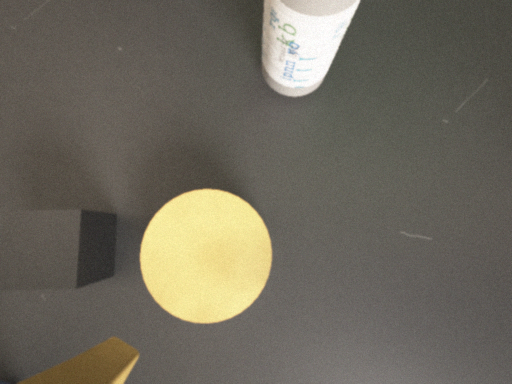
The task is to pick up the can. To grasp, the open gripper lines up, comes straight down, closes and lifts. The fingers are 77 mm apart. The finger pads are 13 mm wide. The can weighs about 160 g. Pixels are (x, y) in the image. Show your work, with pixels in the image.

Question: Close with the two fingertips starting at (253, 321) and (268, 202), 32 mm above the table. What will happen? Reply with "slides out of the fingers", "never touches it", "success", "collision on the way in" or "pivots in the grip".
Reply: Way in: clear.
The fingers overlap it by 3 mm from their tips.
They meet a corner or a slope.
That's too steep for friction to hold.
Answer: slides out of the fingers
